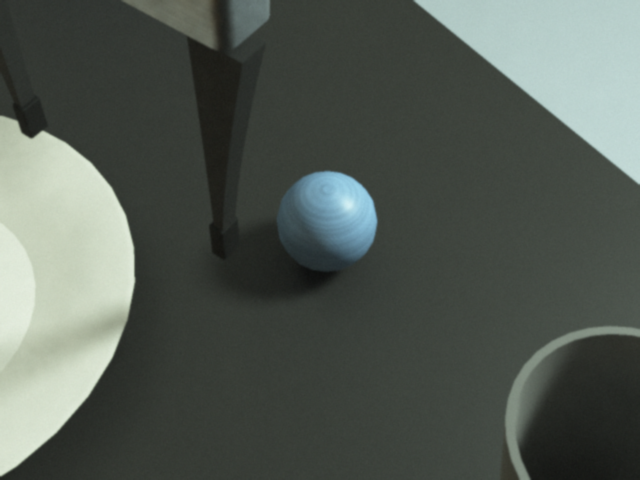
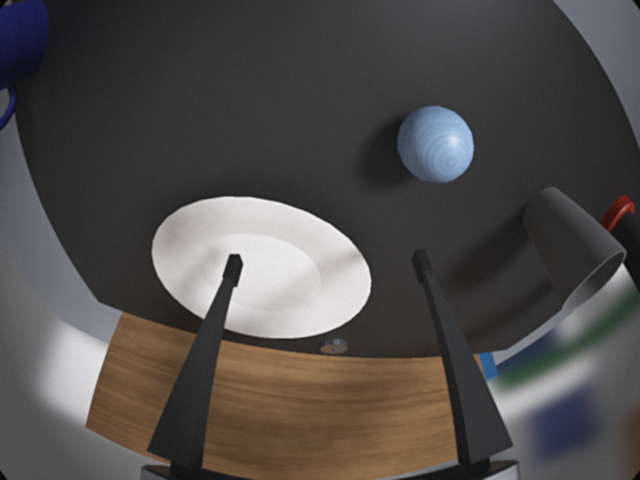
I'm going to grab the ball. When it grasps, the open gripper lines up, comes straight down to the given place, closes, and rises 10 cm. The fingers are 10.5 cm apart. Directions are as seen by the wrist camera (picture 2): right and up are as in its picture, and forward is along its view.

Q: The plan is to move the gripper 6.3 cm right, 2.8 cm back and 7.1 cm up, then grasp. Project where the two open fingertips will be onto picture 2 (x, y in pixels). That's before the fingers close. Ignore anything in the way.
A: [349, 125] and [508, 142]

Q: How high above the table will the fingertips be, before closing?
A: 2.8 cm

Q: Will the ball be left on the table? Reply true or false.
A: false
